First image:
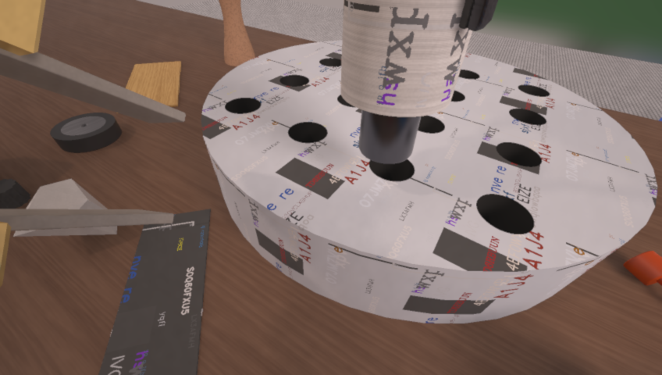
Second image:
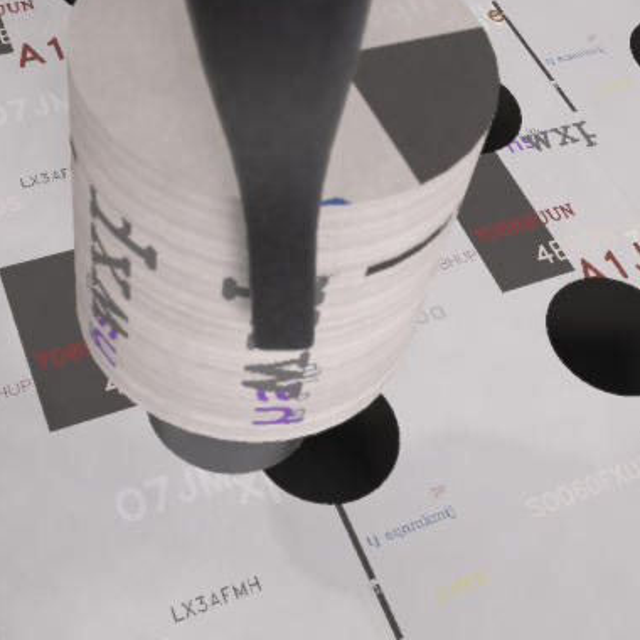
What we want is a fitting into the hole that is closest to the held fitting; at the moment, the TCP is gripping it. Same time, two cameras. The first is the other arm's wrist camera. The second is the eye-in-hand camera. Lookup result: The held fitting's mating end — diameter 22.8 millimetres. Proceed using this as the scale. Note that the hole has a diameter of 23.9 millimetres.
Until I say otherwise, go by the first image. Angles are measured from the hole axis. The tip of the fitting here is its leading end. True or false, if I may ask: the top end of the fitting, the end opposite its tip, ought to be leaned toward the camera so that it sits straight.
True
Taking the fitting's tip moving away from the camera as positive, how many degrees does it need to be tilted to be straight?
2°
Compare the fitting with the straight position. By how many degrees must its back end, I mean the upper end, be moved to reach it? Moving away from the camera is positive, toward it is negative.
-2°
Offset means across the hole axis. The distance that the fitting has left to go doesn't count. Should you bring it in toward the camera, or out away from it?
Out away from it
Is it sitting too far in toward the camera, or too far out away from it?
Too far in toward the camera
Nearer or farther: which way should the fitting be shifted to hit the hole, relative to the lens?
Farther
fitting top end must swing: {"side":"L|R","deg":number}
{"side":"R","deg":3}
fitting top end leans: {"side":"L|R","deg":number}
{"side":"L","deg":3}
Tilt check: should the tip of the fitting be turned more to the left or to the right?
left
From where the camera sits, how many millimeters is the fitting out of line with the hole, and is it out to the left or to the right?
5.0 mm, to the left
